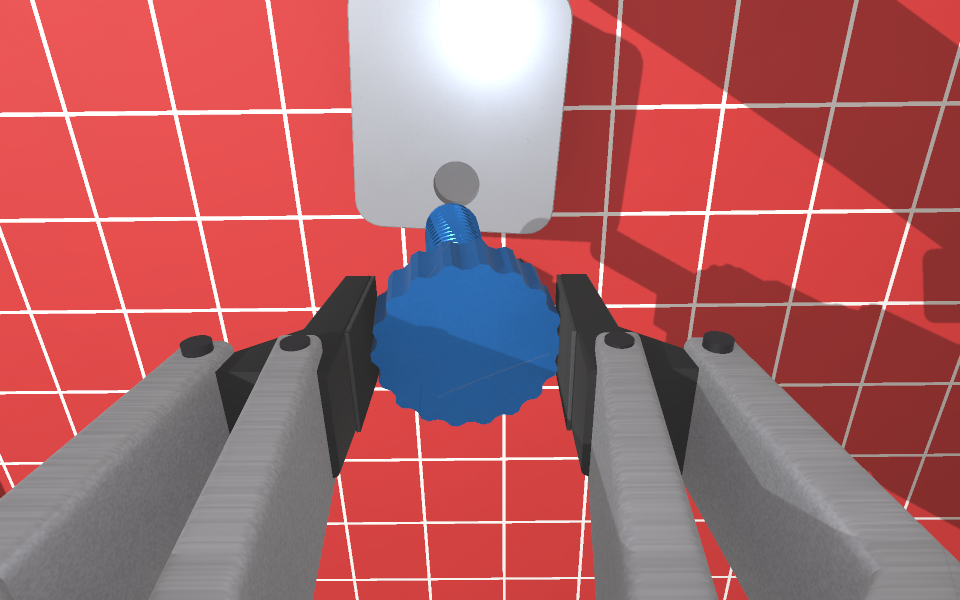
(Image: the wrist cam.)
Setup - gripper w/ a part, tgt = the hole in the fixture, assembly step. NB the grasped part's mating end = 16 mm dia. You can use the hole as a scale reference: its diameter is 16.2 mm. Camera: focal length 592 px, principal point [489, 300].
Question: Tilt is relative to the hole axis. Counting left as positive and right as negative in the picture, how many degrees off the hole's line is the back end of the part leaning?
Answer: -6°
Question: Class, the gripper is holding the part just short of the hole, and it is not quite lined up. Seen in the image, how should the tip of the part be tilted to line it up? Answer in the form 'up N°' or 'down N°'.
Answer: down 4°
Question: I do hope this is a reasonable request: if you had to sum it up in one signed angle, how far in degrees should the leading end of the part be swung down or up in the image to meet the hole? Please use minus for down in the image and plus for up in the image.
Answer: -4°
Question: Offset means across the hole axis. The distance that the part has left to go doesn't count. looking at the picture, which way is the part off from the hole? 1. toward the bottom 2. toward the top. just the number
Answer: 1
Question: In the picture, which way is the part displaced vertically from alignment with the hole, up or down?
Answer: Down
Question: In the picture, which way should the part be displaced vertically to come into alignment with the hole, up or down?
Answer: Up
